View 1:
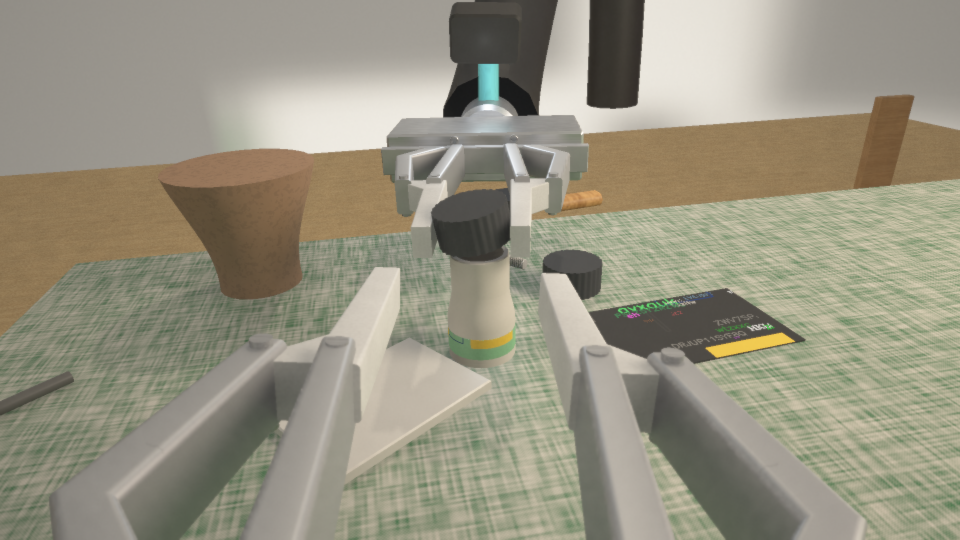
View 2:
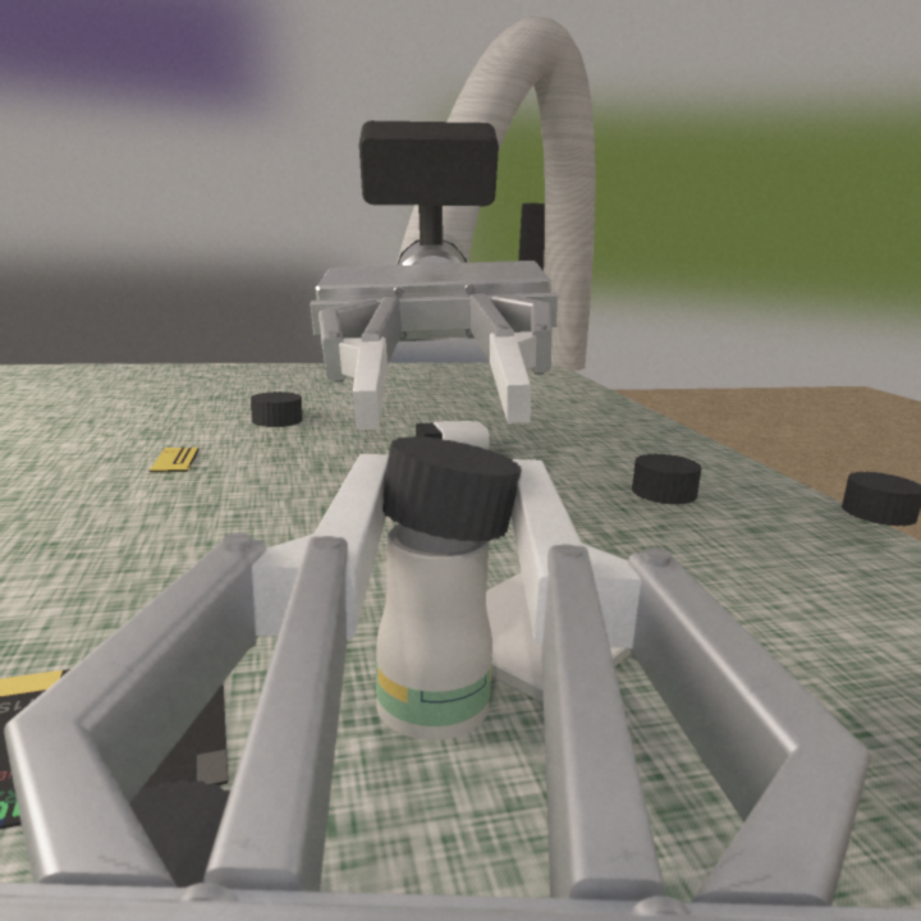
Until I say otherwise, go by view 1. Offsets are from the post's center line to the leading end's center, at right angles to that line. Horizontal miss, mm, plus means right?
-1 mm
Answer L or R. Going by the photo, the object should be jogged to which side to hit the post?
R
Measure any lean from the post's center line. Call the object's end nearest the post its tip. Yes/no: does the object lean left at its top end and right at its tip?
yes
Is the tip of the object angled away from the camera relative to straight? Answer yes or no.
yes
